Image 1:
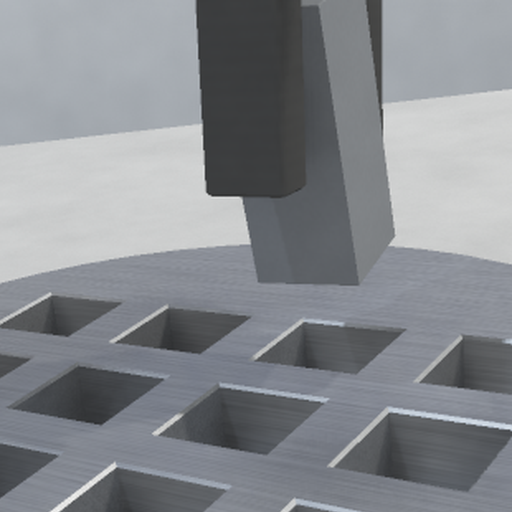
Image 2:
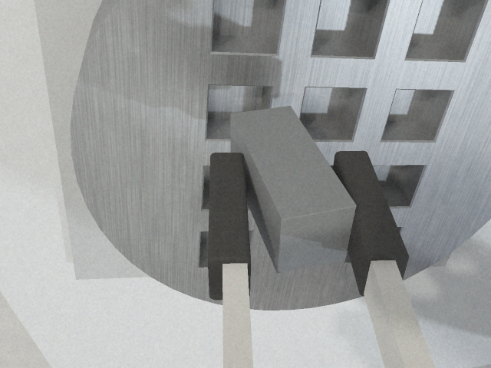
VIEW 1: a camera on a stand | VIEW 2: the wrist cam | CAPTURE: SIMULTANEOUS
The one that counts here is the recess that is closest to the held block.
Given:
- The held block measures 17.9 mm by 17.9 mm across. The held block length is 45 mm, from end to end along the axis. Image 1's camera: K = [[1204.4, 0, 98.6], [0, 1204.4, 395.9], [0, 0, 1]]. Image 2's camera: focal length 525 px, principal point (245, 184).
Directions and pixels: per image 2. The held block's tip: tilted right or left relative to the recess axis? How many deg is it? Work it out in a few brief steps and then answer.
Tip at (259, 135)
30 mm back along its center line: (293, 199)
If it were straight, that would be at (278, 199)
The difference has a component of 15.3 px right
At about 3.94 px/mm, that's 15.3 / 3.94 = 3.9 mm
Its back end leans asin(3.9 / 30) = 7° that way, so its tip points left
So: left, 7 deg
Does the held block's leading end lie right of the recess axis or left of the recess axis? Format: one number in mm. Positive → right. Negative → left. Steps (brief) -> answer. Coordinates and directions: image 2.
Tip at (259, 135), recess at (238, 114)
Gap along the axis ≈ 17.5 mm
Pushed straight in, it lands at (251, 105)
Its miss has a component of 14.3 px right
Scale that way ≈ 3.08 px/mm
Offset = 14.3 / 3.08 = 4.6 mm
So: 4.6
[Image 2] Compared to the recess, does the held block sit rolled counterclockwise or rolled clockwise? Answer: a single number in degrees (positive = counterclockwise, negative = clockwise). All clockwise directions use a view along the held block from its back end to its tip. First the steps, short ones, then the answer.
Across its tip, its midline runs from (230, 139) to (288, 131)
Matched to the recess, that would run from (230, 137) to (287, 133)
So it's rolled about 5° counterclockwise
So: 5
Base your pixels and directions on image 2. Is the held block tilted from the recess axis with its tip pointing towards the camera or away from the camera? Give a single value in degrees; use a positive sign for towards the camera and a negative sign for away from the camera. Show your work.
If it were straight, the held block would be seen about 34° from end-on
It's seen about 38° from end-on
Its back end leans 38 - 34 = 4° away from the camera, so its tip points towards the camera
So: 4
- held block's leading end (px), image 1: (327, 260)
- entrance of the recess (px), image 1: (327, 344)
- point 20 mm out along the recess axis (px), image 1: (319, 237)
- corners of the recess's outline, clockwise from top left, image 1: (251, 359), (303, 319), (403, 329), (354, 372)
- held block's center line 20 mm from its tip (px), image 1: (309, 149)
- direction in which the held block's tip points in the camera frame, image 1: [0.23, 0.84, 0.49]
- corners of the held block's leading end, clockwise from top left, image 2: (230, 113), (290, 105), (286, 155), (230, 163)
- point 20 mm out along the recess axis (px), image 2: (247, 148)
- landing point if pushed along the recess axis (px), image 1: (334, 354)
